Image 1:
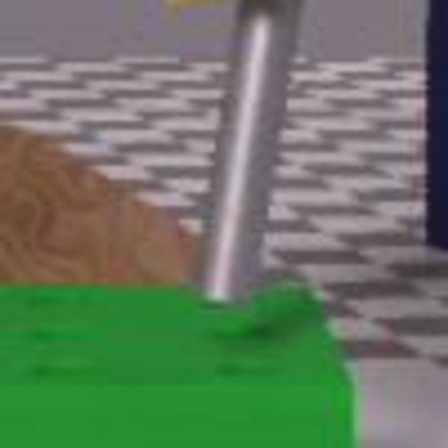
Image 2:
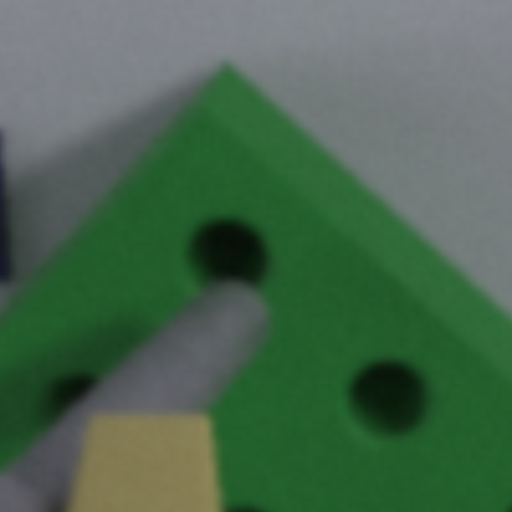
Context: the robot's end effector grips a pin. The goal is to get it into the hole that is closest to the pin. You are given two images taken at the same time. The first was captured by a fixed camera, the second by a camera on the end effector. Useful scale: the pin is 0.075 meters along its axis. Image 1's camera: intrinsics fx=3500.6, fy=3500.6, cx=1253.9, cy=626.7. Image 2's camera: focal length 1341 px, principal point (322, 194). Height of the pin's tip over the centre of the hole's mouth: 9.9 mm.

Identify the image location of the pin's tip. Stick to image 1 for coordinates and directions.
(221, 301)
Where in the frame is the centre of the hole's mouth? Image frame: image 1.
(246, 367)
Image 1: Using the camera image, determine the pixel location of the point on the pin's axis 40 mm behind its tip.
(263, 47)
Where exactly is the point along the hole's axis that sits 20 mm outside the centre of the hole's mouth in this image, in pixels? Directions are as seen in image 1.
(245, 240)
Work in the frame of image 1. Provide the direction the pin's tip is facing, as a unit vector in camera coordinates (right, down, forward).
[-0.17, 0.99, 0.03]
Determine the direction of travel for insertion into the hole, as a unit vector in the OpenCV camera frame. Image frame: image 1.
[-0.07, 0.96, 0.27]
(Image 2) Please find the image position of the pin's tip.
(230, 319)
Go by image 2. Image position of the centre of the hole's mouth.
(226, 262)
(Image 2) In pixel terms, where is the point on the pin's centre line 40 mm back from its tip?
(87, 467)
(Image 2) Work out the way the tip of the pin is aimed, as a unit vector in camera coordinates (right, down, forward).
[0.25, -0.24, 0.94]
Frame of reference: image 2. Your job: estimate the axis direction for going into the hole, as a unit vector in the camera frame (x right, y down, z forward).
[0.00, -0.23, 0.97]
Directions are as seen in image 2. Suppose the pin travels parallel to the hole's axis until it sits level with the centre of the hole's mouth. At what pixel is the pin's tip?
(235, 293)
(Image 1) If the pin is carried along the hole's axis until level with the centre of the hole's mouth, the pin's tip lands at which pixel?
(222, 364)
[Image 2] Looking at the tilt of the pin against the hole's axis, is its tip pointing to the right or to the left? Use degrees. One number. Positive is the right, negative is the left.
14
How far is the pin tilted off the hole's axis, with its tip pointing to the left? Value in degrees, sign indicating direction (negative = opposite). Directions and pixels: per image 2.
-14
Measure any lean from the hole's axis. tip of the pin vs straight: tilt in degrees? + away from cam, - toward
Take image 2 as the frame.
-5°
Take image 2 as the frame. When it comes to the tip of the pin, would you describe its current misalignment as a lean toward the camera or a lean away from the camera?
Toward
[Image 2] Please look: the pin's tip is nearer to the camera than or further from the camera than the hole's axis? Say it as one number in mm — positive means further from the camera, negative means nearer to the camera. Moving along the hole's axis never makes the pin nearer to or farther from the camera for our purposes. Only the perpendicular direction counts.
4
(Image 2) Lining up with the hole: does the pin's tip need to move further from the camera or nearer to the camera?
Nearer
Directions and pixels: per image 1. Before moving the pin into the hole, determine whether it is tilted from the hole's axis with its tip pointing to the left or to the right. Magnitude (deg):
Left, 9°
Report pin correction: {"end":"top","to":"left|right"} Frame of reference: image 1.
{"end":"top","to":"left"}
